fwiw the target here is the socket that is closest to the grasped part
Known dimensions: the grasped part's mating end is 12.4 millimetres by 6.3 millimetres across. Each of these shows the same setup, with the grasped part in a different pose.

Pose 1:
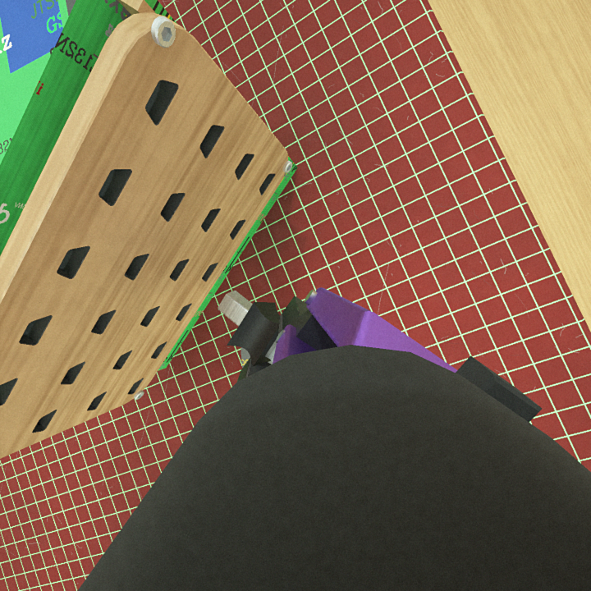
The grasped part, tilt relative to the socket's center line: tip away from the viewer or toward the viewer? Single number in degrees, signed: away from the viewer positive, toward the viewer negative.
+6
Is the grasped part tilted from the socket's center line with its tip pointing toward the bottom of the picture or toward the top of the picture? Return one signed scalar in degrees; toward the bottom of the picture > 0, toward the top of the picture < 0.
+1
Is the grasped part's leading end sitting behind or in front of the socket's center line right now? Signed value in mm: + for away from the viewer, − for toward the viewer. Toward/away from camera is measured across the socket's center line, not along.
+1.9
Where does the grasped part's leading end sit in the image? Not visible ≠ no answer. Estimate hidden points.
[225, 301]

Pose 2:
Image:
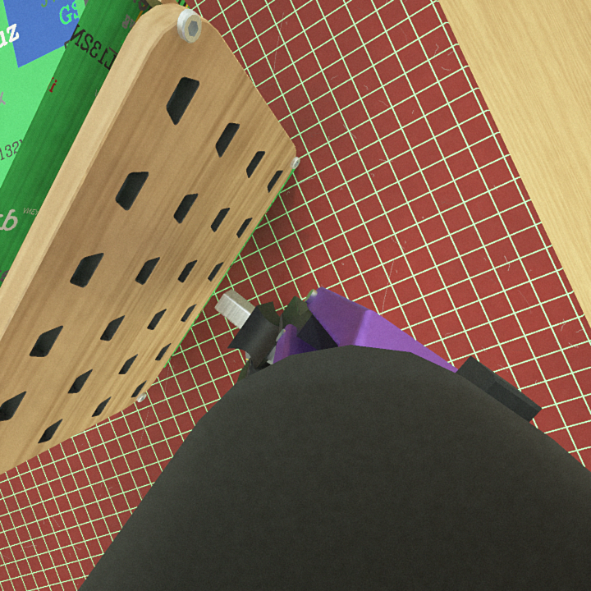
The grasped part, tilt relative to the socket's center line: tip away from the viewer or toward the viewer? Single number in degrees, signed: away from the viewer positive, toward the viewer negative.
0
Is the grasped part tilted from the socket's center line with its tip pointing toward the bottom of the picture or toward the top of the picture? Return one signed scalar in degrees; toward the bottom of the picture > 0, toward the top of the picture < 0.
0
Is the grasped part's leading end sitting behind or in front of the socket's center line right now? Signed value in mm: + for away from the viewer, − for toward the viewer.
0.0
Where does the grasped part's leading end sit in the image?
[222, 300]

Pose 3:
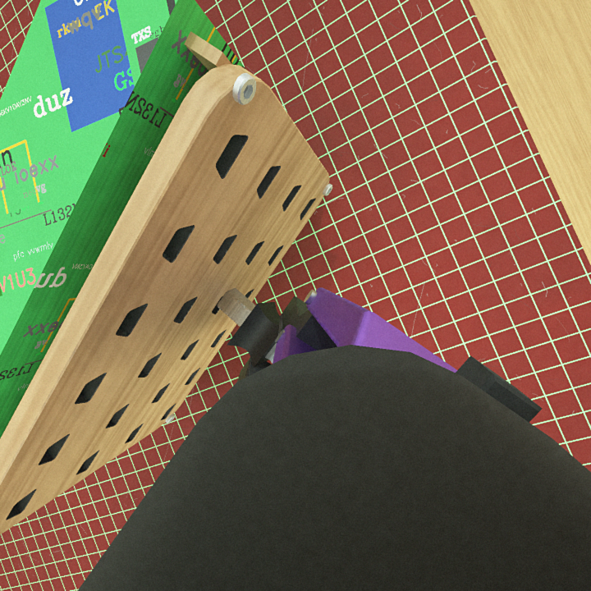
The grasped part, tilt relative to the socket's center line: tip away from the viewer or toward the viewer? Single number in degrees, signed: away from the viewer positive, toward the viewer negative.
+2
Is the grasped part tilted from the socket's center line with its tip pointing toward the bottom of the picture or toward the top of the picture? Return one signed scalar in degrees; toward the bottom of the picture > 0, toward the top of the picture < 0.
-1
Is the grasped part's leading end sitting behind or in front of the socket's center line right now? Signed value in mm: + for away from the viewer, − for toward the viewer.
-1.2
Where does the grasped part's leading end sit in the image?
[224, 298]
